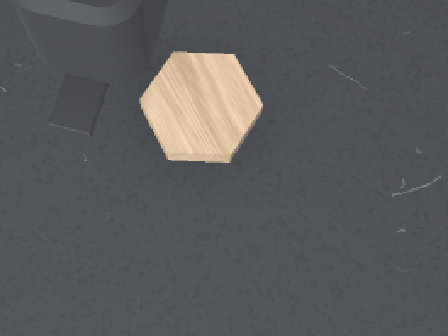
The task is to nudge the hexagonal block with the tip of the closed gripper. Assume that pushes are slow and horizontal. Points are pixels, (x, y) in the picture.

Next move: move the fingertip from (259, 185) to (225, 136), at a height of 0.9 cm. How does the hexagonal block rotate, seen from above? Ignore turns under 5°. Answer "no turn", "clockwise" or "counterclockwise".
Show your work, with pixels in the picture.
In the picture, it goes mostly up.
The center of mass is at (201, 106).
The push's line passes through the center of mass.
Pushing up, through the center of mass, slides it with almost no turn.
Answer: no turn
